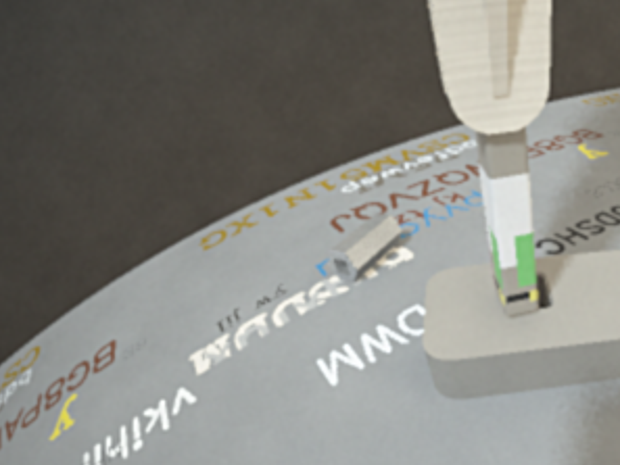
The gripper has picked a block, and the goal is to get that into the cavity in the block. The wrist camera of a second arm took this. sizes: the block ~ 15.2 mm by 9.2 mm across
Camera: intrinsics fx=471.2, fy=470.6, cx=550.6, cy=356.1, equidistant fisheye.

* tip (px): (515, 297)
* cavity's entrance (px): (529, 290)
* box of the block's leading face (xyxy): [493, 279, 539, 316]
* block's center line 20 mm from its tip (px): (508, 232)
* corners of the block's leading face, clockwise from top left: (493, 286), (524, 279), (539, 308), (505, 316)
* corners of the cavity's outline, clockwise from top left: (509, 276), (543, 272), (552, 305), (515, 310)
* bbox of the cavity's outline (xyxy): [509, 272, 552, 310]
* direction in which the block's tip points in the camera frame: [0.04, 0.73, 0.68]
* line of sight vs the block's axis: 55°
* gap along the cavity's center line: 0.001 m
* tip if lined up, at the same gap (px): (529, 286)
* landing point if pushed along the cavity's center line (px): (515, 301)

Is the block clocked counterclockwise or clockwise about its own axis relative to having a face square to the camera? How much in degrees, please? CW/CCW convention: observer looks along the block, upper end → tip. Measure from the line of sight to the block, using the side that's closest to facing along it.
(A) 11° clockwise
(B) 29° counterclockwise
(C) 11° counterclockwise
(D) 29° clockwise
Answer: C

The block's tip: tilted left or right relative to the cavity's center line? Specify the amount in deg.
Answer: 1° right

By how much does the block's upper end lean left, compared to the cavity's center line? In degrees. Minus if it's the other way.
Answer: +1

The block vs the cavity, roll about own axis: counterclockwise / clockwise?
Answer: counterclockwise

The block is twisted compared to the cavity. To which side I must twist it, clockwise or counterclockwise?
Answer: Clockwise

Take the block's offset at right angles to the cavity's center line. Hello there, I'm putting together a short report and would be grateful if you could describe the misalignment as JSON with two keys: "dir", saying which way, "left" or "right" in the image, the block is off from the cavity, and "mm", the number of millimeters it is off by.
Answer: {"dir": "left", "mm": 4}

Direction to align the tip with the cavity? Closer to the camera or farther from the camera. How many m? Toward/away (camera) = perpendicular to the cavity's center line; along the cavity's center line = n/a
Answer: 0.004 m farther

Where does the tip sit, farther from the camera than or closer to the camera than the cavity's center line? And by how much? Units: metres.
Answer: 0.004 m closer

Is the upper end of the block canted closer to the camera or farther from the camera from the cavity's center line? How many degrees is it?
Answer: 2° farther

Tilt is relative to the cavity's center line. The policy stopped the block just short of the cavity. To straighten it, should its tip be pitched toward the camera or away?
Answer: Its tip should be pitched away from the camera.
